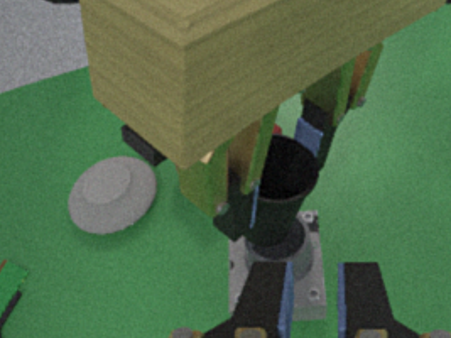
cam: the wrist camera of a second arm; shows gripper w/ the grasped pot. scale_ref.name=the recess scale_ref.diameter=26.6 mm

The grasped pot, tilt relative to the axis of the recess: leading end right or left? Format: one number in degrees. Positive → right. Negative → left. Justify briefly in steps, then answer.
Leading end at [264, 225]
30 mm back along its center line: [271, 184]
If it were straight, that would be at [257, 185]
The difference has a component of 13.2 px right
At about 2.43 px/mm, that's 13.2 / 2.43 = 5.4 mm
Its tail end leans asin(5.4 / 30) = 10° that way, so its leading end points left
Final answer: -10
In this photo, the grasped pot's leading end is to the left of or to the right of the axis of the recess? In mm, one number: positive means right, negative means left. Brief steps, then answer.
Leading end at [264, 225], recess at [276, 235]
Gap along the axis ≈ 5.0 mm
Pushed straight in, it lands at [265, 231]
Its miss has a component of 10.8 px left
Scale that way ≈ 2.15 px/mm
Offset = 10.8 / 2.15 = 5.0 mm
Final answer: -5.0
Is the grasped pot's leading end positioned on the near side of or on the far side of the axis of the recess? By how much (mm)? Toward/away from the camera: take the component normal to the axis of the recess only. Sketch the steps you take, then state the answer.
Leading end at [264, 225], recess at [276, 235]
Gap along the axis ≈ 5.0 mm
Pushed straight in, it lands at [265, 231]
Its miss has a component of 5.3 px to the far side
Scale that way ≈ 1.8 px/mm
Offset = 5.3 / 1.8 = 2.9 mm
Final answer: Far side, 2.9 mm
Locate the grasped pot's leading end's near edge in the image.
[267, 246]
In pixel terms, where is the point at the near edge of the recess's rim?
[280, 259]
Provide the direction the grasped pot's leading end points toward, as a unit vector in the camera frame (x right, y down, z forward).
[-0.19, 0.51, 0.84]
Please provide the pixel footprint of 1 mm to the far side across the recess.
1.8
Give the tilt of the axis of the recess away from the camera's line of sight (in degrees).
33 deg
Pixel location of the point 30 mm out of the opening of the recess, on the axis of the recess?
[271, 196]
